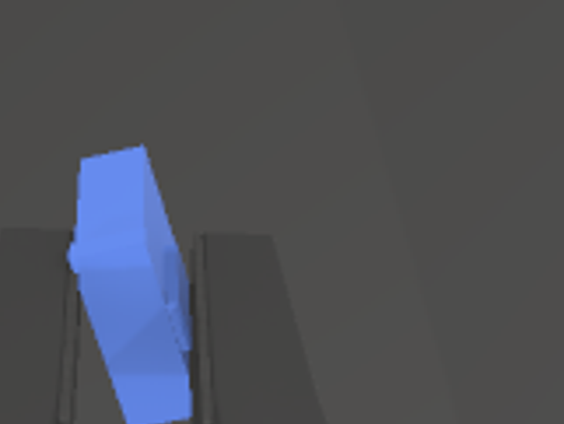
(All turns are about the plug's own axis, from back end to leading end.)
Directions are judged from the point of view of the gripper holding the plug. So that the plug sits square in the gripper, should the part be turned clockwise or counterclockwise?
Clockwise
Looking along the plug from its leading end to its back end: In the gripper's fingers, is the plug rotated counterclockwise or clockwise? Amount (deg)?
17 degrees clockwise
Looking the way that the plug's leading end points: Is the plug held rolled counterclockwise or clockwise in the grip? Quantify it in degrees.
17 degrees counterclockwise
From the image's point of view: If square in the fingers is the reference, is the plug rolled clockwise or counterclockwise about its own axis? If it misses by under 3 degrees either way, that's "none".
Counterclockwise
